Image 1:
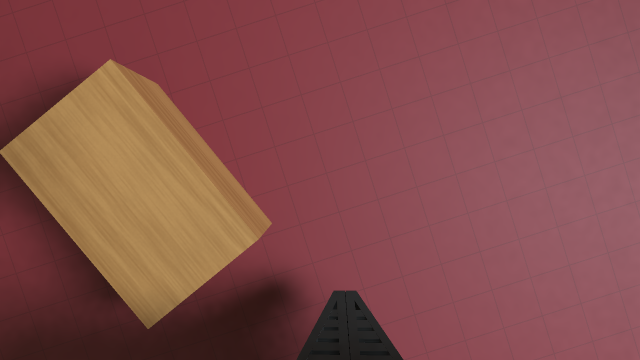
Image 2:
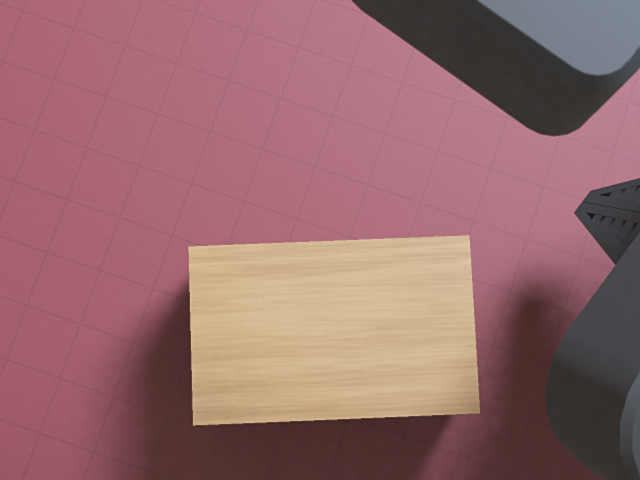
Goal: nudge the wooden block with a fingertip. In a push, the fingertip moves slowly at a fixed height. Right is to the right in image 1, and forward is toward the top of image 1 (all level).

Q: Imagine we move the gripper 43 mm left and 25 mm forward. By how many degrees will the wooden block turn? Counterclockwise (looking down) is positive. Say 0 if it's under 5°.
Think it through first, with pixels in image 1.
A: The push goes from (344, 303) to (223, 235).
In image 1, it goes mostly left.
The center of mass is at (153, 192). Projected to the push's height, it's at (148, 192).
The push's line passes through the center of mass.
Pushing left, through the center of mass, slides it with almost no turn.
Answer: 0
